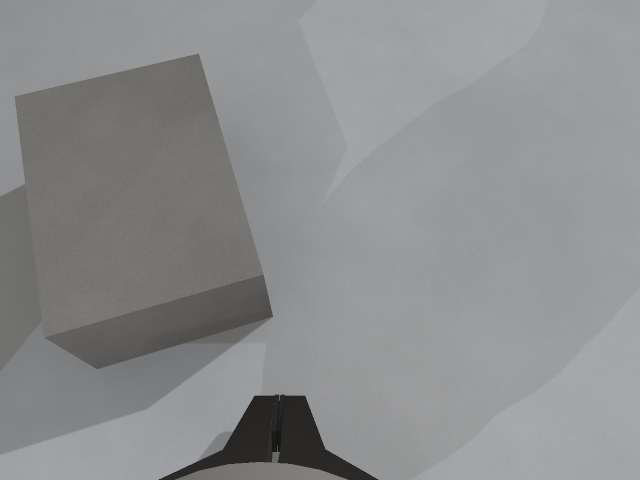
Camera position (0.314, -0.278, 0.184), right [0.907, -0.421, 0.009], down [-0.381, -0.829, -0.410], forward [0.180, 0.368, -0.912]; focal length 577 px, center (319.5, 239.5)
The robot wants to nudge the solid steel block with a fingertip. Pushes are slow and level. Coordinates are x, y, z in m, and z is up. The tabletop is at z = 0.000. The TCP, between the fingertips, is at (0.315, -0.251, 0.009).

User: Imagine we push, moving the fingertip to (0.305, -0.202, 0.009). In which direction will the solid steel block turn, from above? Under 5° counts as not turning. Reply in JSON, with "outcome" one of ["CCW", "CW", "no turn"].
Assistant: {"outcome": "no turn"}
